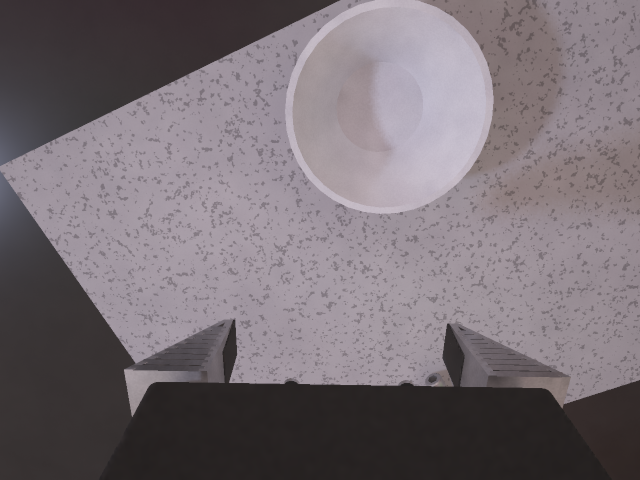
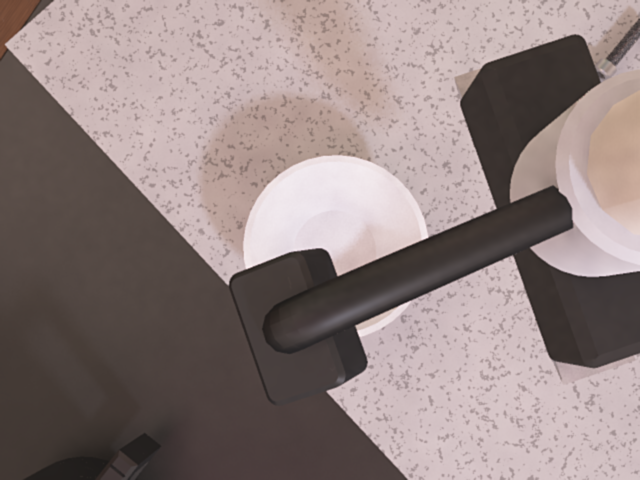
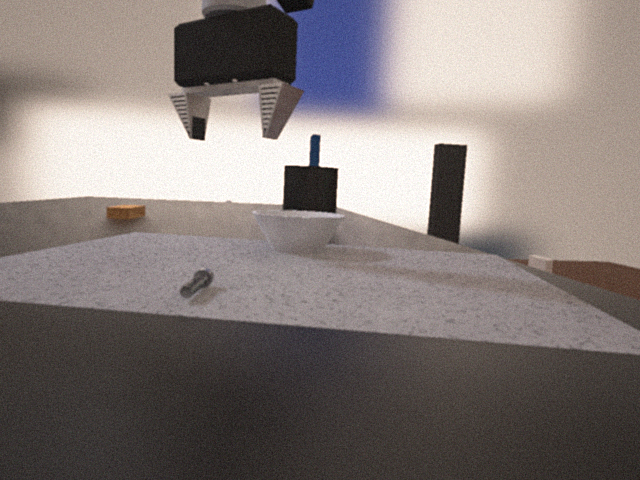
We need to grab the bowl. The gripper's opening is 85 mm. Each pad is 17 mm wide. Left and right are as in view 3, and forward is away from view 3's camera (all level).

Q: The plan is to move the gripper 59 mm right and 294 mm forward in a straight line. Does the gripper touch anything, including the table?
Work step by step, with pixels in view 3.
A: Path of the gripper's tip: (231, 139) to (305, 160)
Height above the table: 109 mm to 109 mm
Nothing is in the way.
Answer: No
